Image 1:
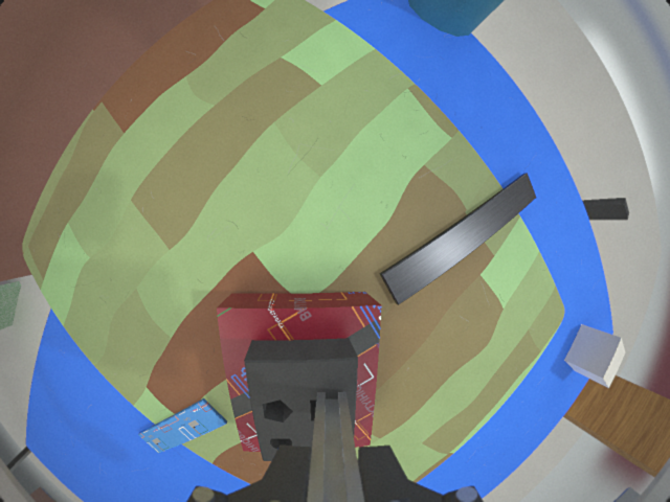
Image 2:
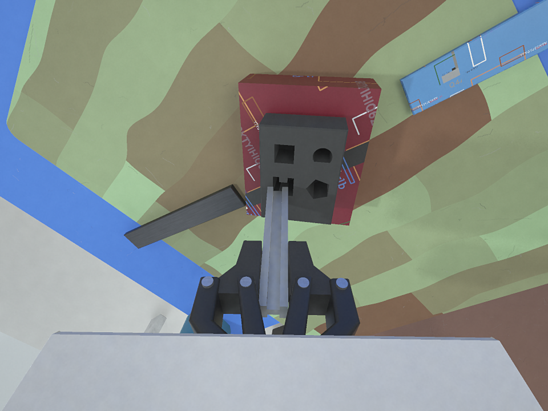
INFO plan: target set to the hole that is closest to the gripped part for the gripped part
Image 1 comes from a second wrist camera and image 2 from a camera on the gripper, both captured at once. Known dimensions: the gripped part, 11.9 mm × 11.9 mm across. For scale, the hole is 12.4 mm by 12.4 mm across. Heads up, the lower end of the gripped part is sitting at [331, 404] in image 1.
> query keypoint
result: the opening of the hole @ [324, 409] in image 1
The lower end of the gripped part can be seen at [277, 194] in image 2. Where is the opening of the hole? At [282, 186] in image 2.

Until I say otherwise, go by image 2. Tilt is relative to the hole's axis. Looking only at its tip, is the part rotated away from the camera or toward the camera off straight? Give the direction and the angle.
Toward the camera, 9°
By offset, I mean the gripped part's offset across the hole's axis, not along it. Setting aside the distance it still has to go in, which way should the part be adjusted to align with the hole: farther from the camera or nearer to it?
Nearer
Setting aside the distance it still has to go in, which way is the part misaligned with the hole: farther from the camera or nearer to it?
Farther
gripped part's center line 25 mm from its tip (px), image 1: [332, 436]
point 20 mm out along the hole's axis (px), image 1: [330, 441]
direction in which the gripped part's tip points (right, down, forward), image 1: [-0.02, 0.10, 0.99]
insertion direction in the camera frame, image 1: [-0.15, -0.07, 0.99]
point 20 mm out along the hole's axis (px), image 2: [278, 206]
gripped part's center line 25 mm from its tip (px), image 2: [276, 226]
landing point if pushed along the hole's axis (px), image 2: [278, 192]
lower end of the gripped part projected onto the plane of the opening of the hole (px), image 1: [331, 401]
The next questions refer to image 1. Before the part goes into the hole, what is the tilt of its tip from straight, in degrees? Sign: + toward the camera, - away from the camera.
-11°
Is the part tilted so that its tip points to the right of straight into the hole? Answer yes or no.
yes
